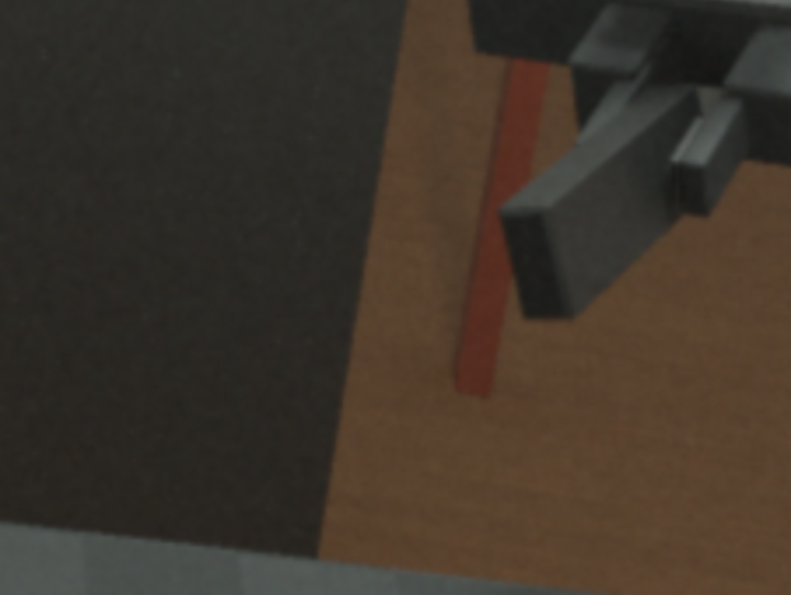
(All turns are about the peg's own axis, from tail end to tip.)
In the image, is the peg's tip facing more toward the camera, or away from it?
toward
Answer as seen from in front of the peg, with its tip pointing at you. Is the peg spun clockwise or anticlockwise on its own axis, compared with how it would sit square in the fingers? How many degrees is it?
anticlockwise, 13°
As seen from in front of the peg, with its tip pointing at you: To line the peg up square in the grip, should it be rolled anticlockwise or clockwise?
clockwise
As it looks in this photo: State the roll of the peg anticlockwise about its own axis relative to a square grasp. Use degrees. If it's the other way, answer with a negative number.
13
